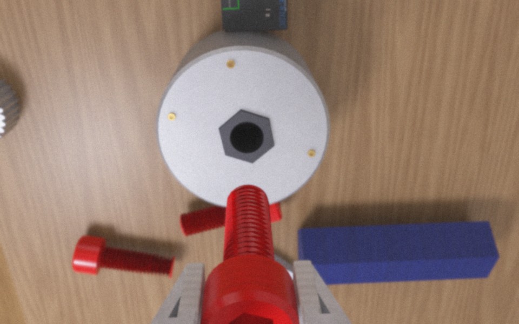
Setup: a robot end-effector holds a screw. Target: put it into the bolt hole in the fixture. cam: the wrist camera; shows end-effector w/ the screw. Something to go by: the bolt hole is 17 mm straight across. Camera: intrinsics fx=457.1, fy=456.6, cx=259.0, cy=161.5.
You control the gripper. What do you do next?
It's lined up and straight, so push it straight in.
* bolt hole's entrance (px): (246, 137)
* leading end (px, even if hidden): (247, 202)
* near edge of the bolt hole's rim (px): (246, 121)
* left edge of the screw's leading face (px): (228, 202)
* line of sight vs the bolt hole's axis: 22 degrees
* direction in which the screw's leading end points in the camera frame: [-0.03, -0.42, 0.91]
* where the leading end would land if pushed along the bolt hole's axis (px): (246, 137)
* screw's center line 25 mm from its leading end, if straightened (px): (248, 241)
